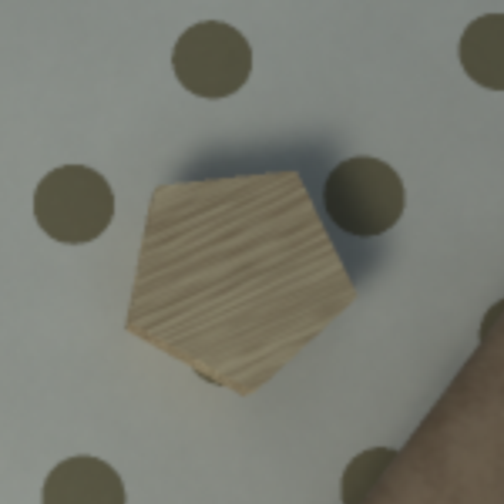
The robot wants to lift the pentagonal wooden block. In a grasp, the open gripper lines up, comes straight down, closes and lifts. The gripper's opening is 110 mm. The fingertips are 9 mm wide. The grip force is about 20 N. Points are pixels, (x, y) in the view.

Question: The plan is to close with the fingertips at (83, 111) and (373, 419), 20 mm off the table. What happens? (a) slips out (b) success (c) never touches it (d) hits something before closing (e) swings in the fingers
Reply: c
